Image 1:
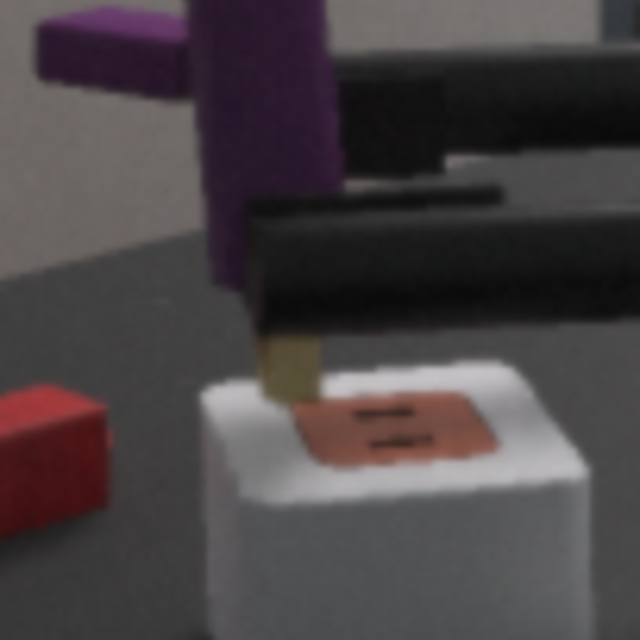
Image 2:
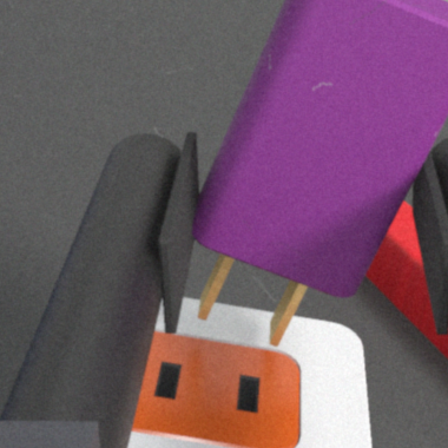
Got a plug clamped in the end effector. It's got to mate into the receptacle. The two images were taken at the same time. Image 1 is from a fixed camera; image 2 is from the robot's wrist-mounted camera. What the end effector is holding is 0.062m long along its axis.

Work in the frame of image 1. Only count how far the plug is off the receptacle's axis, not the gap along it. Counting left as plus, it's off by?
12.6 mm
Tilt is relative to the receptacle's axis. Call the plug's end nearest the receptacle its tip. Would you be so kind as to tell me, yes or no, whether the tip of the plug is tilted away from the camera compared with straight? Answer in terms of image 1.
No
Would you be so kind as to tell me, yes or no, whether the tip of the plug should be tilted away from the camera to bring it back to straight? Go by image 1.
Yes
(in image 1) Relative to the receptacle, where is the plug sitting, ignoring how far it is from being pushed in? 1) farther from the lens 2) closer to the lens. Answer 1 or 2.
1
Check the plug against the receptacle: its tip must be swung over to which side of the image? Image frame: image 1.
Left
